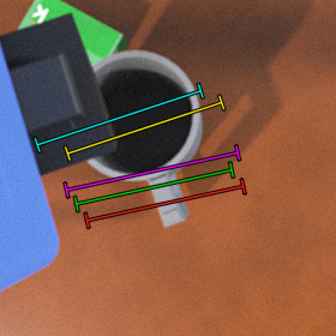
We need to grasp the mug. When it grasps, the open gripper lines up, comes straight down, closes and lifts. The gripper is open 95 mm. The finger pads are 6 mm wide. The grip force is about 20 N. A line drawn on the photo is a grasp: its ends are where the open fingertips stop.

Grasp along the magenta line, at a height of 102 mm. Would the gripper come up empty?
Yes
